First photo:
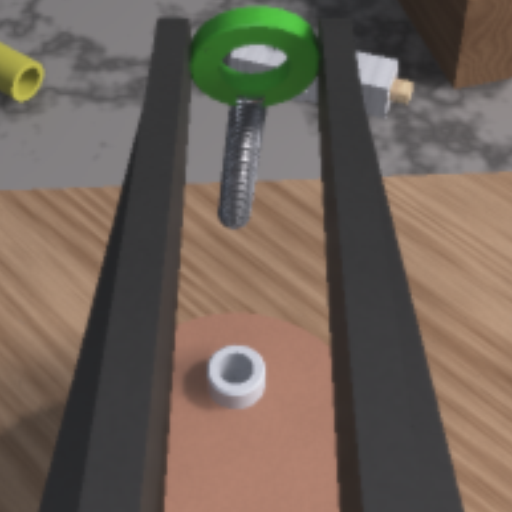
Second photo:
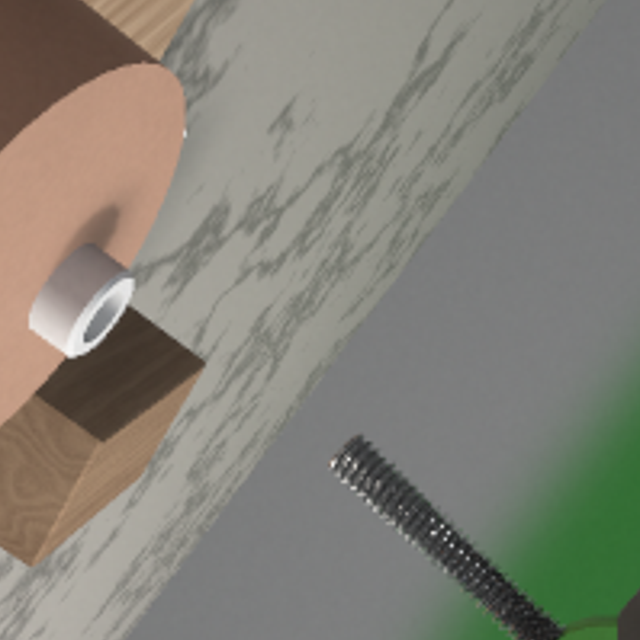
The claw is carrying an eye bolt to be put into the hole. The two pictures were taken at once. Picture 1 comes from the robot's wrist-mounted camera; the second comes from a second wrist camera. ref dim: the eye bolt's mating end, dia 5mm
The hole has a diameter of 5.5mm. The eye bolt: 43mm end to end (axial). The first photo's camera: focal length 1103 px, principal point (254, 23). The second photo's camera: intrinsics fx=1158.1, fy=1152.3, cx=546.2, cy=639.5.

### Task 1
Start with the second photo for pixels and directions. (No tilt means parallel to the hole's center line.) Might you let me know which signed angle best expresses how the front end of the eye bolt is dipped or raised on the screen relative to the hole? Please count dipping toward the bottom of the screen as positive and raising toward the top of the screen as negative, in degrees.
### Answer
-7°
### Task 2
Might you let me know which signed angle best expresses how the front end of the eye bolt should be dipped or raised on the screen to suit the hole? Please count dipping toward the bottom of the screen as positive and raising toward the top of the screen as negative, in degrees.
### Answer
+7°
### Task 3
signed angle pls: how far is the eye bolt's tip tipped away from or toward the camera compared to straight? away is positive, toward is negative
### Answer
+7°
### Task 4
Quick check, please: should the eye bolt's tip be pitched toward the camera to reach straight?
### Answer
Yes
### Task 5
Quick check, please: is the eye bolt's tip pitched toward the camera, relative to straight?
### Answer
No
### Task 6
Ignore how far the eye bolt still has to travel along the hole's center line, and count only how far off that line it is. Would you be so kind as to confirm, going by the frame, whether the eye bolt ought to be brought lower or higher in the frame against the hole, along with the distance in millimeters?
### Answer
Lower, 3 mm
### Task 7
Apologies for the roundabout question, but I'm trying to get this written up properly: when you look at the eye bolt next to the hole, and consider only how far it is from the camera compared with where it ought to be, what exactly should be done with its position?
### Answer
Move it closer to the camera
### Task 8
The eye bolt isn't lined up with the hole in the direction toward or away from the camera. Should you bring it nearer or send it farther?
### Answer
Nearer
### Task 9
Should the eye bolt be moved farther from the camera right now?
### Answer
No
